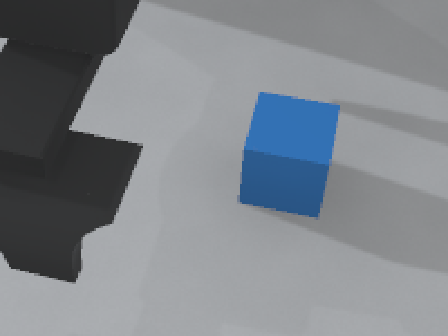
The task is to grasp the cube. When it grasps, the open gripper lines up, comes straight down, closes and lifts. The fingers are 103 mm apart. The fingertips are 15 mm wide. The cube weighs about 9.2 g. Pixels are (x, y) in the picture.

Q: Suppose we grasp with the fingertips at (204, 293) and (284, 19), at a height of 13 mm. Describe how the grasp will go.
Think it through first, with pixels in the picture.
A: Way in: clear.
The fingers overlap it by 9 mm from their tips.
Width at the pads: 21 mm
Once gripped, the pads press on it head-on.
Weight: about 9.2 g
Center of mass: (288, 154), 9 mm horizontally from the middle of where it's gripped
The pads can hold that.
Answer: It's held firmly, and lifts cleanly.
